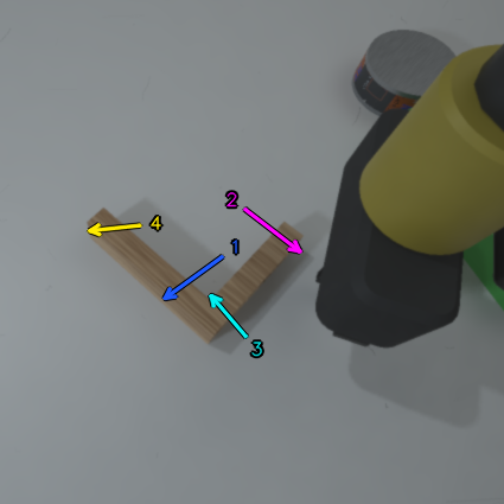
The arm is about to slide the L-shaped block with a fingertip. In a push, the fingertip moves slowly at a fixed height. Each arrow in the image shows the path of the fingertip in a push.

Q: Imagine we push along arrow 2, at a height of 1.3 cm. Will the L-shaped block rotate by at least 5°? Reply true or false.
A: true
